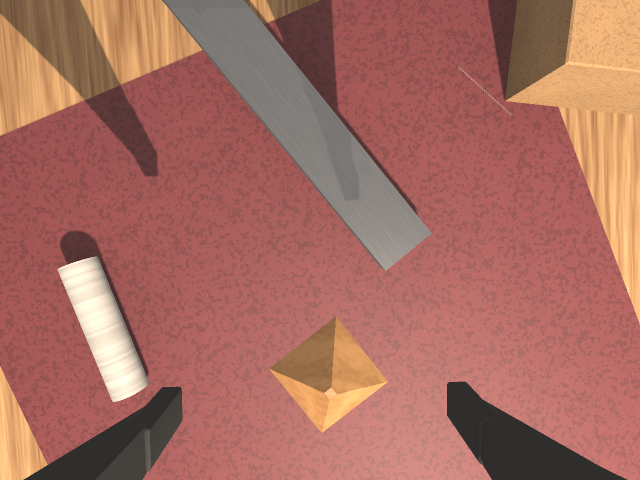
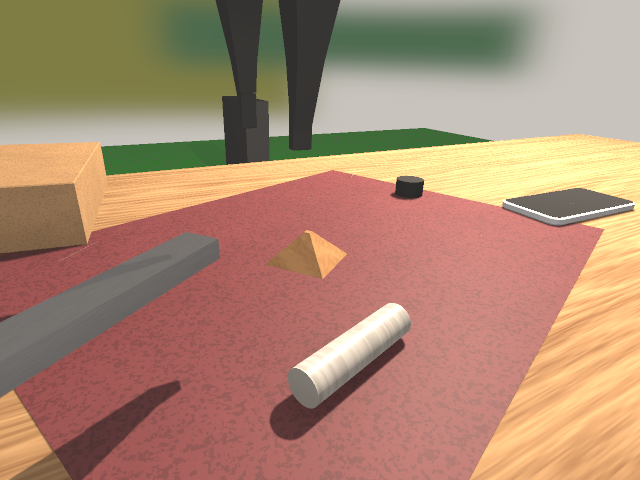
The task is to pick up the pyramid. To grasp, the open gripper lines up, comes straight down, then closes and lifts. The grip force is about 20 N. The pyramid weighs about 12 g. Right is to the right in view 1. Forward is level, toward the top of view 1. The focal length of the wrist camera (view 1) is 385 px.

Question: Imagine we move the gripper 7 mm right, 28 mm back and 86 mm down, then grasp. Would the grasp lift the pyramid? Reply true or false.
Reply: false

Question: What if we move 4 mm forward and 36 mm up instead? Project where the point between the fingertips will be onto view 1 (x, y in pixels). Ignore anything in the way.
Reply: (316, 459)

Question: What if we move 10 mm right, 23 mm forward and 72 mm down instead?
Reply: (335, 287)

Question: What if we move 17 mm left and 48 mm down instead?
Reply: (275, 349)

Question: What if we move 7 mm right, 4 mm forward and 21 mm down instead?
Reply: (335, 362)

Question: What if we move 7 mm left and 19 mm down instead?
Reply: (294, 376)

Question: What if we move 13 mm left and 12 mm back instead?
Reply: (275, 438)

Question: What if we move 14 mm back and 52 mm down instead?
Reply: (314, 377)

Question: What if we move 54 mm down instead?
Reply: (315, 344)
